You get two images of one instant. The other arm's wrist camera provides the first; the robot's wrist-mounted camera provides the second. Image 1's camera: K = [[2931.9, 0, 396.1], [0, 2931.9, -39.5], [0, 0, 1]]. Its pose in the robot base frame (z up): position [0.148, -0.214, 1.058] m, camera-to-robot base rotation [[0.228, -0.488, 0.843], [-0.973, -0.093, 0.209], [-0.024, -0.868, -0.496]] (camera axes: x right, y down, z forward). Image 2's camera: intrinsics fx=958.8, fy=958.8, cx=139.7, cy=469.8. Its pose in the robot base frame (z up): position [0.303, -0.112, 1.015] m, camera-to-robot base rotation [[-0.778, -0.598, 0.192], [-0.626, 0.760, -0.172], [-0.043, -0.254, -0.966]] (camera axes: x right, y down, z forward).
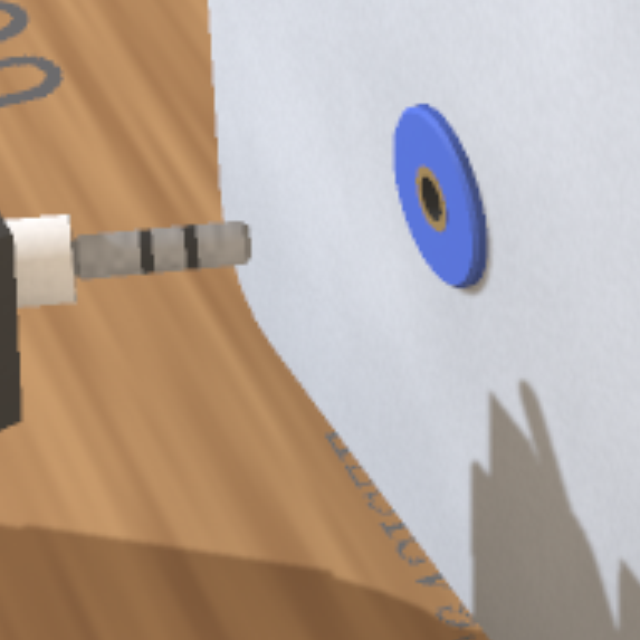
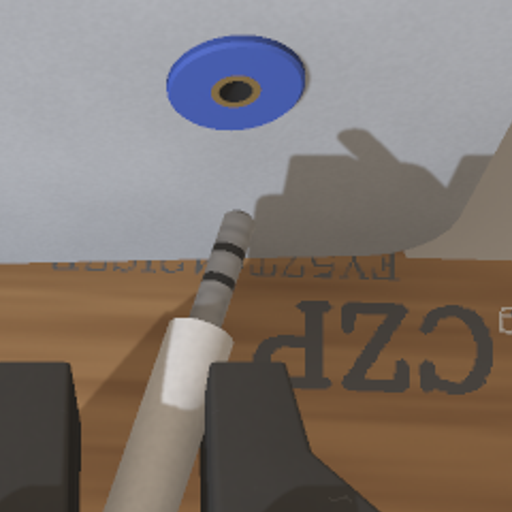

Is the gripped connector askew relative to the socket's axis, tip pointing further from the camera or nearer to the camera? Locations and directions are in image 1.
Nearer
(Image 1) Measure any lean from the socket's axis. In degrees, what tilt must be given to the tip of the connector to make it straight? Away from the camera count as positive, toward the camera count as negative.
+15°
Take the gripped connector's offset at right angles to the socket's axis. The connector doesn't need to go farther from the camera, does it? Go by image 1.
Yes, it does.
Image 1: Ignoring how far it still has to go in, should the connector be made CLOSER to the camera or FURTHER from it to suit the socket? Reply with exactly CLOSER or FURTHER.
FURTHER
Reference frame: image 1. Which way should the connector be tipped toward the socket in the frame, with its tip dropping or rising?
rising
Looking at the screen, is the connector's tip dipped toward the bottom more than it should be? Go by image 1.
Yes
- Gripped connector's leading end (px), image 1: (250, 242)
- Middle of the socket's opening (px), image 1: (431, 199)
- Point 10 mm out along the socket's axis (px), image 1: (319, 231)
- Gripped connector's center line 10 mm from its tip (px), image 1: (123, 253)
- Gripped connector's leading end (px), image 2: (241, 216)
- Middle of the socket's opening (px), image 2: (235, 91)
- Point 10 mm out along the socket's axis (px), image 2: (238, 171)
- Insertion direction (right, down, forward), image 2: [0.00, -0.97, 0.25]
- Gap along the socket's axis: 16 mm
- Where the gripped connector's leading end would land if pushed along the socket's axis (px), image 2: (236, 85)
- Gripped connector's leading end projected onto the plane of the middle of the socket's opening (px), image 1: (431, 188)
